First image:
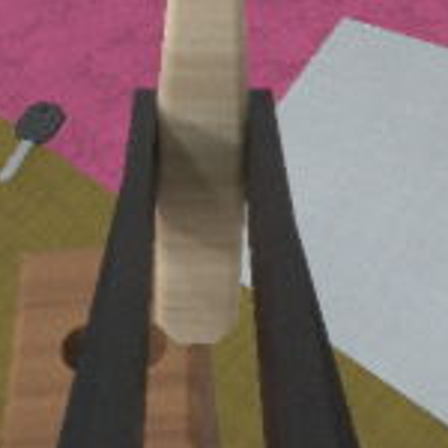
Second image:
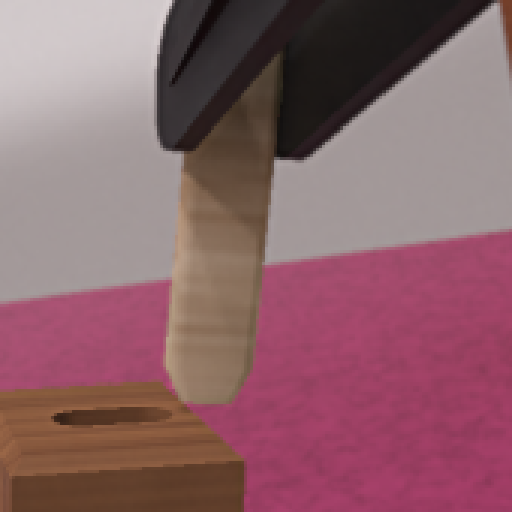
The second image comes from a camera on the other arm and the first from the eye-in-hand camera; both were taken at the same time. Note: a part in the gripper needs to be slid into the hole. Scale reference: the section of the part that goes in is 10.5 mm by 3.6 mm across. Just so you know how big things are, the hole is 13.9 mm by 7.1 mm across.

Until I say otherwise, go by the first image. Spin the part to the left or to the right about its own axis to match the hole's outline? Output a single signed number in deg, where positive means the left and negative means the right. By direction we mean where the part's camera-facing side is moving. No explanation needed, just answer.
-1
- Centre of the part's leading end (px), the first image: (197, 336)
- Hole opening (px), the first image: (114, 346)
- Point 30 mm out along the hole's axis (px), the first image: (85, 198)
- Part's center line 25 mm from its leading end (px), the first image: (200, 213)
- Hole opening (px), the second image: (112, 415)
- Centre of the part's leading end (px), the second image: (205, 400)
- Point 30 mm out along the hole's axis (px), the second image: (110, 148)
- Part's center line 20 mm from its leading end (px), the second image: (222, 227)
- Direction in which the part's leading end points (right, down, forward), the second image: [-0.08, 0.97, 0.22]
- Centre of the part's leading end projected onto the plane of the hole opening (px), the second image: (205, 410)
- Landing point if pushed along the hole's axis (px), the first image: (197, 341)
